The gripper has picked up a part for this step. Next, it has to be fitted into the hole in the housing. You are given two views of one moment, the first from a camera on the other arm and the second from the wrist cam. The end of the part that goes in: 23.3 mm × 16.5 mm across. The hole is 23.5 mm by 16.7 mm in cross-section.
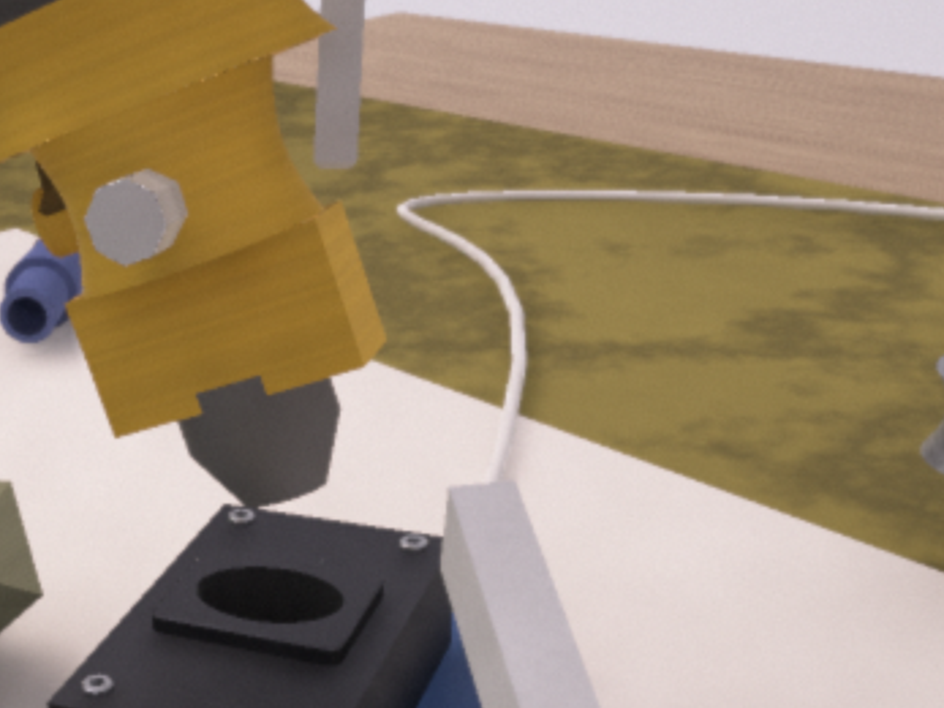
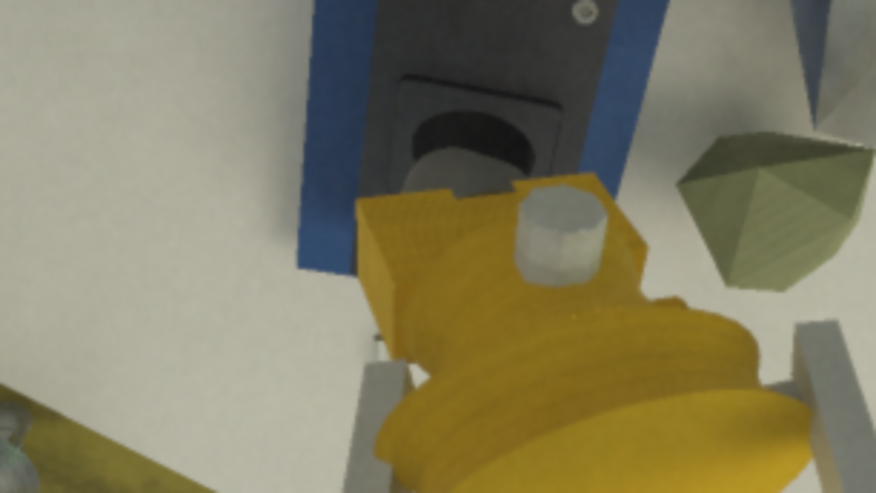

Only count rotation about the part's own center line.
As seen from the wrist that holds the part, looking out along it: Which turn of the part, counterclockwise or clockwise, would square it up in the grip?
Counterclockwise
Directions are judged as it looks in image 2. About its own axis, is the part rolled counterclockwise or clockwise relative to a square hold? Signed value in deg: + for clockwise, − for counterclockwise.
14
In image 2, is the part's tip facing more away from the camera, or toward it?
Away
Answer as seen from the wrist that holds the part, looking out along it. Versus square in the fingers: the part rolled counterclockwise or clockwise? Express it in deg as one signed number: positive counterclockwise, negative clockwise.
-14
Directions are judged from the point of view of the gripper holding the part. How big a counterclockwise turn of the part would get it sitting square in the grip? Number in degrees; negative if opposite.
14
